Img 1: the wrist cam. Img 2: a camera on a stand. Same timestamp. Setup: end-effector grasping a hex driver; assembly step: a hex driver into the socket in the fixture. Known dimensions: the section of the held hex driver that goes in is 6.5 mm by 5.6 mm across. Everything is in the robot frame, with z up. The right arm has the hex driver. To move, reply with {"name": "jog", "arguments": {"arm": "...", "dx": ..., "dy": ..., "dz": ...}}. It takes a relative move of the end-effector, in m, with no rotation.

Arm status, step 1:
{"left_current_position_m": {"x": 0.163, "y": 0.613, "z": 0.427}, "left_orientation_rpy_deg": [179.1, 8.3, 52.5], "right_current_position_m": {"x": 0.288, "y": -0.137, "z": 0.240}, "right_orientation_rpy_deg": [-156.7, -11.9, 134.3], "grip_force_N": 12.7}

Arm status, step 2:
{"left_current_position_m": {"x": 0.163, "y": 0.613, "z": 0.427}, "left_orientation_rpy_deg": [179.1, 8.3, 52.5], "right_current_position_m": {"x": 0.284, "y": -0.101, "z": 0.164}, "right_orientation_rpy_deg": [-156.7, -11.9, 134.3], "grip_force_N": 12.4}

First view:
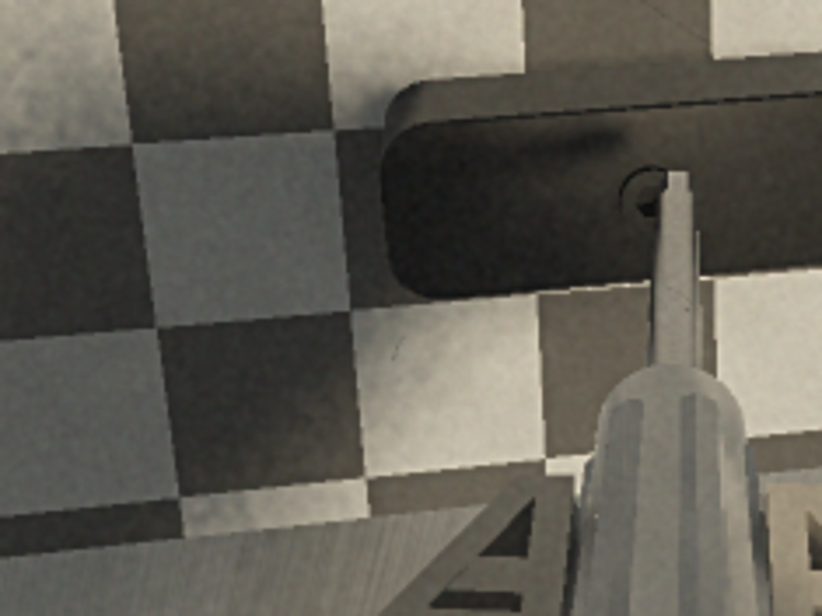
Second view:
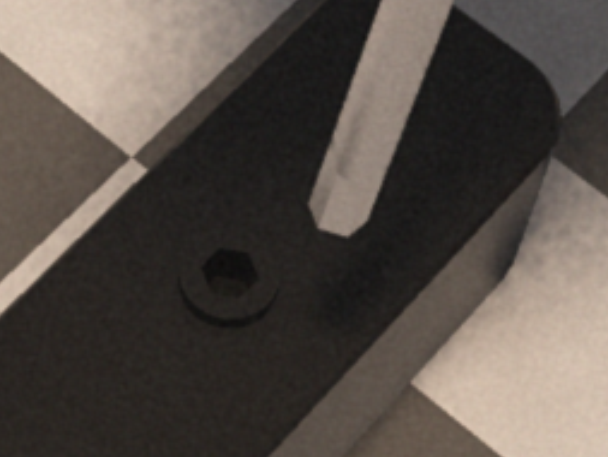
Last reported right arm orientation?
[-156.7, -11.9, 134.3]
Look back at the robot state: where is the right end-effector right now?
{"x": 0.284, "y": -0.101, "z": 0.164}
